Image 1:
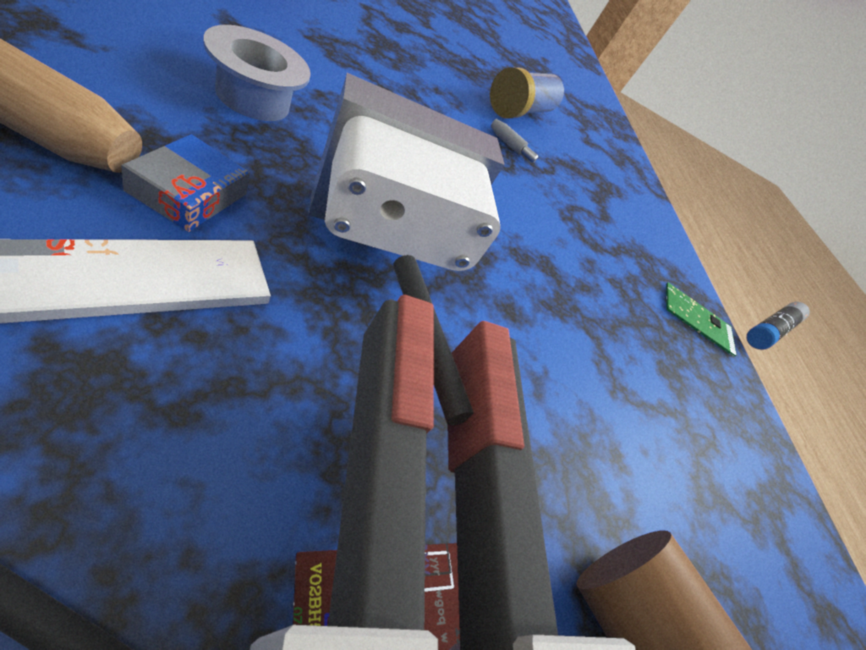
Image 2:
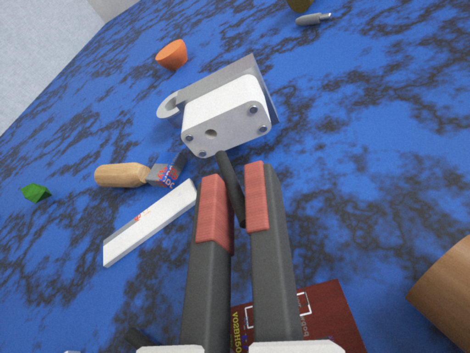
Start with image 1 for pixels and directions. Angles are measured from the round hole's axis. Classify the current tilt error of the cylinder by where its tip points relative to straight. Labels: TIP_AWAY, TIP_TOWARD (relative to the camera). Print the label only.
TIP_TOWARD

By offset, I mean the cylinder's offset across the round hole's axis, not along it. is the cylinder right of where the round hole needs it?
yes

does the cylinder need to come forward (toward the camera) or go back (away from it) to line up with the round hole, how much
forward, 4.6 mm

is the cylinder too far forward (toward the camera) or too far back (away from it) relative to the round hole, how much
too far back, 4.6 mm

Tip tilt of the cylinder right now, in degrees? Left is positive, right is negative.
+14.0°

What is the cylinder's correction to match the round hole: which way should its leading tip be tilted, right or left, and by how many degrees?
Right, 14.0 degrees

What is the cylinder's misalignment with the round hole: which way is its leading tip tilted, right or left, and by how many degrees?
Left, 14.0 degrees
